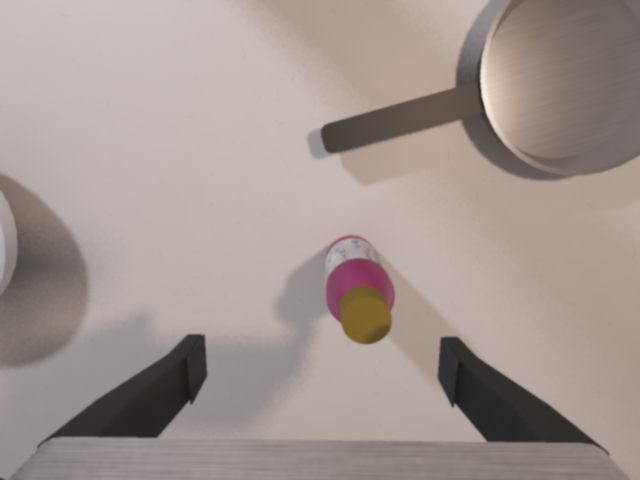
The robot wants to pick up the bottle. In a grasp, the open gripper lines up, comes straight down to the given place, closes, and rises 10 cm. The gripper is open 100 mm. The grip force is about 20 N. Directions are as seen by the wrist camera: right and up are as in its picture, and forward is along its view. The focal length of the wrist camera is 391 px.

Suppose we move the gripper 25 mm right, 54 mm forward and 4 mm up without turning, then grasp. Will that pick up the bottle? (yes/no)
yes
